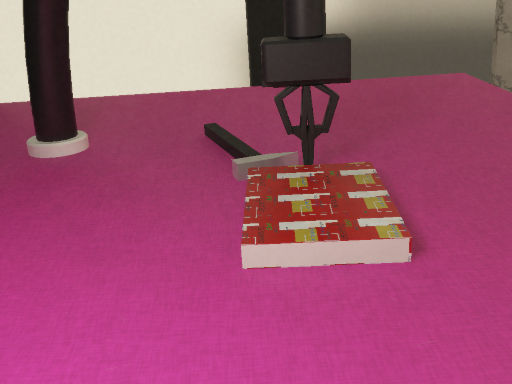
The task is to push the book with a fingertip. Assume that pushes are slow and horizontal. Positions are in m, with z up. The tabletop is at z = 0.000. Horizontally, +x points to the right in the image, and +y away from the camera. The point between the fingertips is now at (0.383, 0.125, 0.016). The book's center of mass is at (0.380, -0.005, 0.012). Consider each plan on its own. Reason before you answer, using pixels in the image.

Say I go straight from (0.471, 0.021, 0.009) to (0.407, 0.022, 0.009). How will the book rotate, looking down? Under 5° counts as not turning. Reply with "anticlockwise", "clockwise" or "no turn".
Center of mass: (316, 207)
Path: (400, 196) to (339, 199)
Looking along the push, its line passes 0.027 m right of the center of mass.
Pushing on the right turns it counterclockwise.
Answer: anticlockwise

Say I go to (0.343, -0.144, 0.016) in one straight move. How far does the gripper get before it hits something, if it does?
Path of the gripper's tip: (308, 164) to (285, 269)
Height above the table: 0.016 m to 0.016 m
After 0.016 m, a finger hits the book at (307, 165).
Answer: About 0.016 m

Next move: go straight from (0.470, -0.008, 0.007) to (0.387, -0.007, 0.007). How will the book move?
Center of mass: (316, 207)
Path: (406, 208) to (323, 212)
Looking along the push, its line passes 0.002 m left of the center of mass.
That leaves almost no lever to turn it.
Answer: It slides along with almost no turn.

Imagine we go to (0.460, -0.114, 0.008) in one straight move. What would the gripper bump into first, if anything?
Path of the gripper's tip: (308, 164) to (423, 253)
Height above the table: 0.016 m to 0.008 m
After 0.018 m, a finger hits the book at (314, 164).
Answer: The book

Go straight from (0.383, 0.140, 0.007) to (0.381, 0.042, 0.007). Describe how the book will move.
Center of mass: (316, 207)
Path: (307, 168) to (313, 195)
The line of the push goes through the center of mass.
That leaves almost no lever to turn it.
Answer: It slides along with almost no turn.

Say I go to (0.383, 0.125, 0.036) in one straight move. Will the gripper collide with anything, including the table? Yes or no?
Path of the gripper's tip: (308, 164) to (307, 148)
Height above the table: 0.016 m to 0.036 m
Nothing is in the way.
Answer: No
